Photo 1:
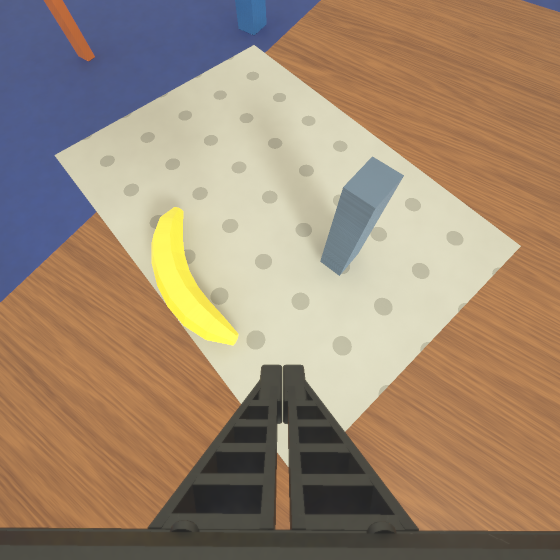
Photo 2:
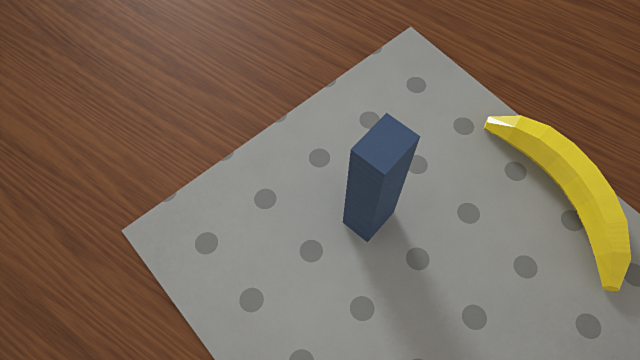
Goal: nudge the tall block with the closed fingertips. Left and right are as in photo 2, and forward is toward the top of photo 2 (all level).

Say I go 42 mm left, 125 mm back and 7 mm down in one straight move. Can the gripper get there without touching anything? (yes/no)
no
